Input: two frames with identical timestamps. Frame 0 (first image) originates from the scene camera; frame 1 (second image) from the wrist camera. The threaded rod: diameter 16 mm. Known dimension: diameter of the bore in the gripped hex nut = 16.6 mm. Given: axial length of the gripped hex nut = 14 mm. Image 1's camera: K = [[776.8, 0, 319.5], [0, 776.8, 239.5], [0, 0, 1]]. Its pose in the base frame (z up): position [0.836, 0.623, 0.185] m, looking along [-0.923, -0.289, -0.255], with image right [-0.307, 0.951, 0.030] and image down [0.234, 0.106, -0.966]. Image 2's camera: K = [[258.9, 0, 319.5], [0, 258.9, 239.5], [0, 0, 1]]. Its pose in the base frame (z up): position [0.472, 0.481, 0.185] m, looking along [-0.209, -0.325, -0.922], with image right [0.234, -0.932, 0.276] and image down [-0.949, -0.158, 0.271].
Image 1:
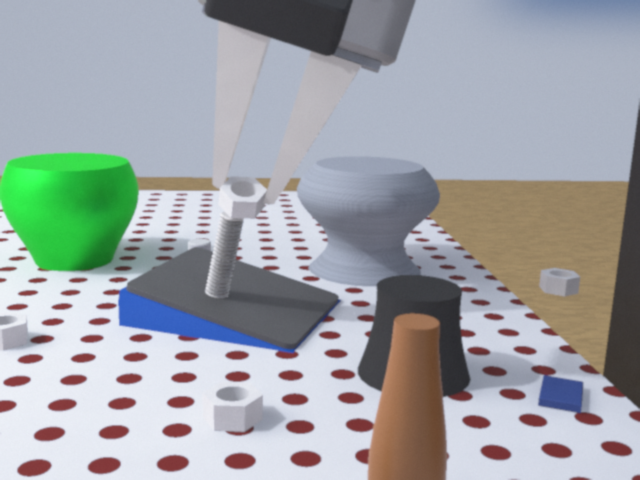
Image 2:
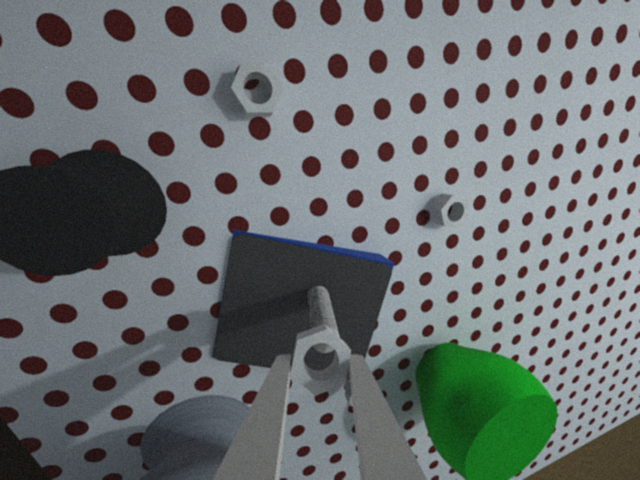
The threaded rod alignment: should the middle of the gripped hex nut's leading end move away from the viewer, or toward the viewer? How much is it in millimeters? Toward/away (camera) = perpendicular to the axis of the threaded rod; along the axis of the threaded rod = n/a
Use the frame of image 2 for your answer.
toward, 1.8 mm
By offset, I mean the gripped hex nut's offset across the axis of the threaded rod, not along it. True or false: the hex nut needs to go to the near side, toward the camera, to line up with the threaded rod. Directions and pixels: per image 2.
True
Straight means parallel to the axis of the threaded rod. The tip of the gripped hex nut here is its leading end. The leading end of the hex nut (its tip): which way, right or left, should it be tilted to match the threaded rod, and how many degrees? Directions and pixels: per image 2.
Right, 4°
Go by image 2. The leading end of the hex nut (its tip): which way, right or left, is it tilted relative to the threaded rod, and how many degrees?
Left, 4°
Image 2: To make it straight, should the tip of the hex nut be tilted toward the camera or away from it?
The tip should be tilted 21° toward the camera.
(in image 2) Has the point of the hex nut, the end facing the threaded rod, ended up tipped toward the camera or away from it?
Away from it
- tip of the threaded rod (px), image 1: [232, 215]
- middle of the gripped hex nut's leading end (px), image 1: [241, 206]
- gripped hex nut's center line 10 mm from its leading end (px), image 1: [243, 193]
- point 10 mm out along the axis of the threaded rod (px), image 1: [235, 200]
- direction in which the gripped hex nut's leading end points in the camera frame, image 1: [-0.16, 0.76, 0.64]
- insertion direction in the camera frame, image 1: [-0.22, 0.92, 0.31]
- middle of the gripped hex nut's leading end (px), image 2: [318, 353]
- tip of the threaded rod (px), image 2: [325, 340]
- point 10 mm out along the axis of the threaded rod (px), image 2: [327, 353]
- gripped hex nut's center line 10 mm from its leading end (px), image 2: [320, 359]
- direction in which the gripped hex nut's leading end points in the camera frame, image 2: [-0.10, 0.14, 0.99]
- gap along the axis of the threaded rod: 6.7 mm
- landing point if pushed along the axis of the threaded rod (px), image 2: [317, 345]
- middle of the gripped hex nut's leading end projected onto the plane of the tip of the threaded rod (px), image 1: [239, 215]
